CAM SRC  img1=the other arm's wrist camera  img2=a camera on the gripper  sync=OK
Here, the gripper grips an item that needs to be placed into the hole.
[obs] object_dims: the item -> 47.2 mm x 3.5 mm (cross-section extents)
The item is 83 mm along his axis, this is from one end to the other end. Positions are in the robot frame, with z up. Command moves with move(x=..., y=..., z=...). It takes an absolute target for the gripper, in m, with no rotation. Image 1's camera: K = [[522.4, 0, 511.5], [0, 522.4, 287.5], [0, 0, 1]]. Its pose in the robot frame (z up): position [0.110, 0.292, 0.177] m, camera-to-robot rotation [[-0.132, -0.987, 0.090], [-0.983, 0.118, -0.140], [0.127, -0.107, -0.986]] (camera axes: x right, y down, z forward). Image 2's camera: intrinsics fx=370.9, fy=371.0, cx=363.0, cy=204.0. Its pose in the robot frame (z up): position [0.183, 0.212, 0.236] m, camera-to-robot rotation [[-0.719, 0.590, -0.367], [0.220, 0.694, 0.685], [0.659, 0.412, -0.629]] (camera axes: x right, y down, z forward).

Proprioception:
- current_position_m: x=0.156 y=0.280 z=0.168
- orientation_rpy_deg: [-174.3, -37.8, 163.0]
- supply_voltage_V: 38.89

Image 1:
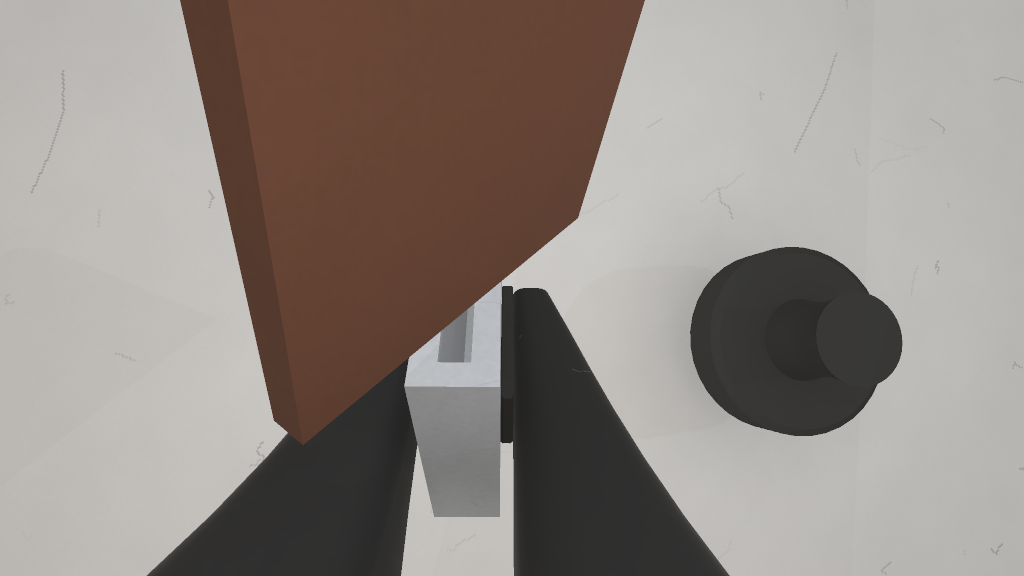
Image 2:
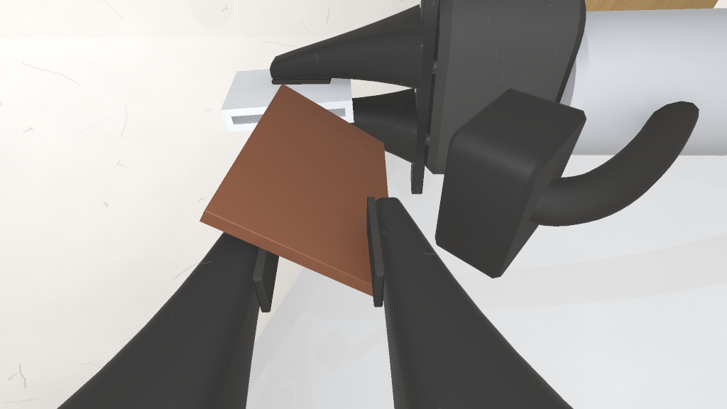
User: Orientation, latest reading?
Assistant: [-174.3, -37.8, 163.0]
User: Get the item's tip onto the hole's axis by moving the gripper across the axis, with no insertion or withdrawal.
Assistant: move(x=0.171, y=0.278, z=0.156)
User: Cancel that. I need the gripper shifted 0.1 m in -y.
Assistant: move(x=0.156, y=0.180, z=0.168)
